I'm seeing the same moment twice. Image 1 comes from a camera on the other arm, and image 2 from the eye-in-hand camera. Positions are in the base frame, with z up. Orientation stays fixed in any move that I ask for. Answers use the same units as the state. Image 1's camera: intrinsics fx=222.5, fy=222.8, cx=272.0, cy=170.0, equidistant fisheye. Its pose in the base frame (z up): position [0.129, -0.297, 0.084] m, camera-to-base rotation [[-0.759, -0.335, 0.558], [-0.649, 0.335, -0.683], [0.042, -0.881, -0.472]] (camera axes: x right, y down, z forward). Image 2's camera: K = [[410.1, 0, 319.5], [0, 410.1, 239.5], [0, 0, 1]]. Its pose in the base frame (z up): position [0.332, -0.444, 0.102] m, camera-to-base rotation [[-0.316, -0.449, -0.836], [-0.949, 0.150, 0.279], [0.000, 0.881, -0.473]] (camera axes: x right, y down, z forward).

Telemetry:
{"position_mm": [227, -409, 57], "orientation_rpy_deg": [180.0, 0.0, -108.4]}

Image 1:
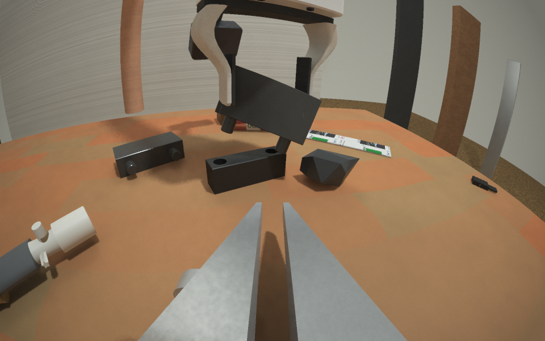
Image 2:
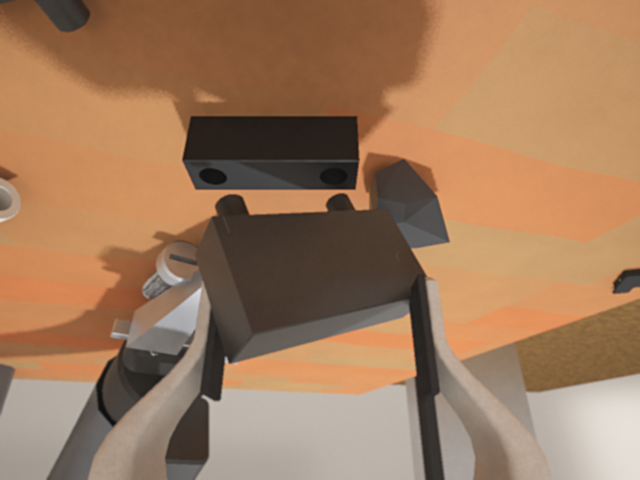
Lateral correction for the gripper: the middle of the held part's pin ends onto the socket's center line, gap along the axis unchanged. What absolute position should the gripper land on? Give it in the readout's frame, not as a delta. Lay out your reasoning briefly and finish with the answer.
Now at [227, -409, 57]
Move by [2, 5, 0]
x: 227 + 2 = 229
y: -409 + 5 = -404
z: 57 + 0 = 57
Final answer: [229, -404, 57]
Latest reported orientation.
[180.0, 0.0, -108.4]
